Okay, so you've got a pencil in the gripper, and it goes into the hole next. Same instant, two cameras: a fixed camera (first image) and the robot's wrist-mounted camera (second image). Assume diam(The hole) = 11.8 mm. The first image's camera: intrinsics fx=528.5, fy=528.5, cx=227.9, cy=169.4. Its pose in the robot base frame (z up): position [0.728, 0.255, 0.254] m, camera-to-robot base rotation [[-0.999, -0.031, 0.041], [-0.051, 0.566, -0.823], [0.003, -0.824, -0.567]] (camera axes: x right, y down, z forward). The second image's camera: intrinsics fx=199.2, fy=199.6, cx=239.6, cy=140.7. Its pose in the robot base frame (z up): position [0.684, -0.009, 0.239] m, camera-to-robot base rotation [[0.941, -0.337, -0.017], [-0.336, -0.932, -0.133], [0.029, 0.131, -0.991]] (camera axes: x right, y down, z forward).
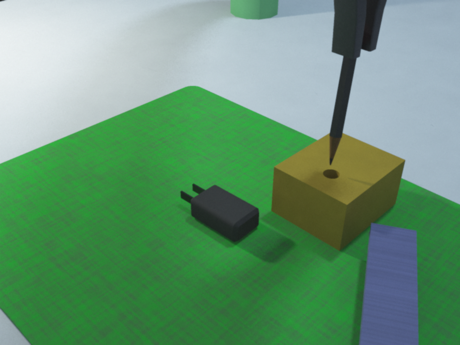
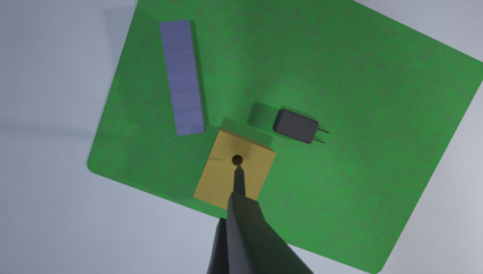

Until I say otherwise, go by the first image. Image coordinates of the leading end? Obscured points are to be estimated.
x=330, y=164

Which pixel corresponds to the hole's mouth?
x=331, y=173

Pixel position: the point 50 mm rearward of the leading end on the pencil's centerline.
x=342, y=97

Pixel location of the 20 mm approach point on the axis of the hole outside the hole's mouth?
x=334, y=149

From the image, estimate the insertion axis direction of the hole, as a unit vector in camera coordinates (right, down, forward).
[0.00, 0.82, 0.57]

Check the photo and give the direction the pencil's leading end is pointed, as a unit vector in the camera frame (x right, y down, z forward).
[-0.07, 0.88, 0.46]

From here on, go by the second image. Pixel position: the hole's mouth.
x=237, y=160

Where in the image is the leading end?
x=239, y=163

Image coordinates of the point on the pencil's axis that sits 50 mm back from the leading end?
x=239, y=188

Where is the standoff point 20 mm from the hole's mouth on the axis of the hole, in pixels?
x=237, y=165

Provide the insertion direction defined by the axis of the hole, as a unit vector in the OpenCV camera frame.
[-0.03, -0.13, 0.99]

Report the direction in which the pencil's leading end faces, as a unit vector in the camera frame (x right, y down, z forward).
[-0.01, -0.26, 0.96]

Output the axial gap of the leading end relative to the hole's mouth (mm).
6.2 mm

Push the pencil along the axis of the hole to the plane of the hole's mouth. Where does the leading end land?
x=239, y=161

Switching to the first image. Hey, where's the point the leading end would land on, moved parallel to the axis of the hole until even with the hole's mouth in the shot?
x=329, y=172

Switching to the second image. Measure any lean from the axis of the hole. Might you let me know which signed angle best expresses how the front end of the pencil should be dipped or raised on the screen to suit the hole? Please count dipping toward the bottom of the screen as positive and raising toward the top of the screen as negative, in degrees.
+8°

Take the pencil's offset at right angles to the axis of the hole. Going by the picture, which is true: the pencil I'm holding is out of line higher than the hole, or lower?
lower

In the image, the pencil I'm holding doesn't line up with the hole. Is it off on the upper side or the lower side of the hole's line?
lower

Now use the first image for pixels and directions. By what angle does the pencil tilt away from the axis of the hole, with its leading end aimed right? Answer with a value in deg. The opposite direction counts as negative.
-2
